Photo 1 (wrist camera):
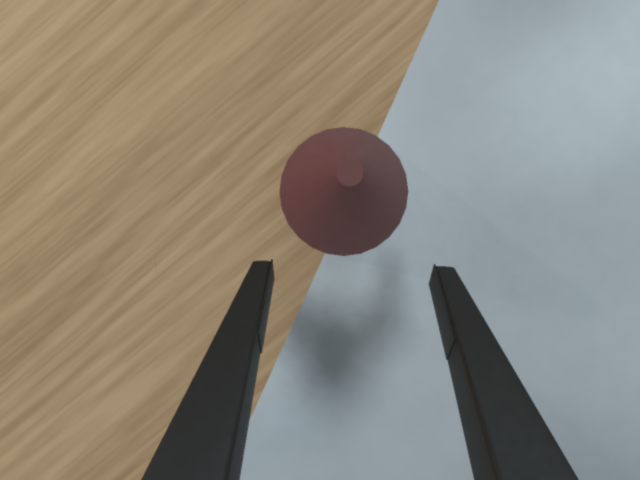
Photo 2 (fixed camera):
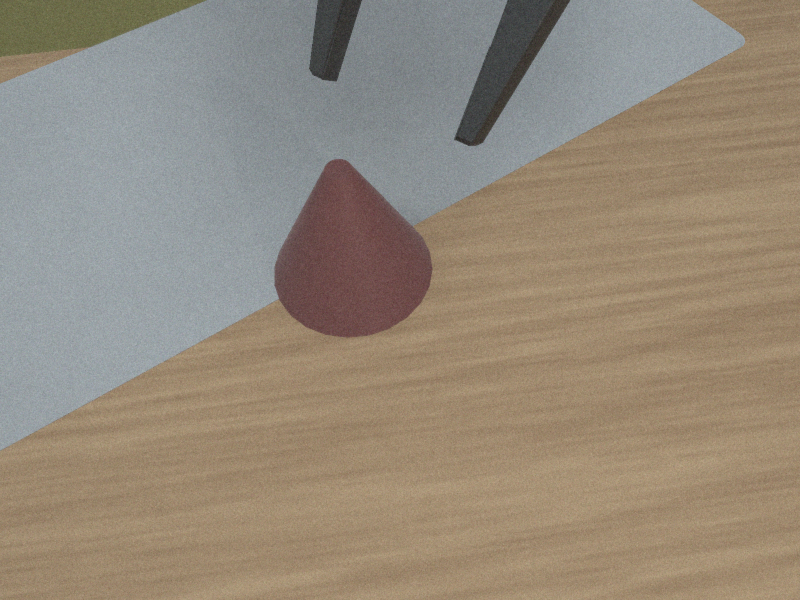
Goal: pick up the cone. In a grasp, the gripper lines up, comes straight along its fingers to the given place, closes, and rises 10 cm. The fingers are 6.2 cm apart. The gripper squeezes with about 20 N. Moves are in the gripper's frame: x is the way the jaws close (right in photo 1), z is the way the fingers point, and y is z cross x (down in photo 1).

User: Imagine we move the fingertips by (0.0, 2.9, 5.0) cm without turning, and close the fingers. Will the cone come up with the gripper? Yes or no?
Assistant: No
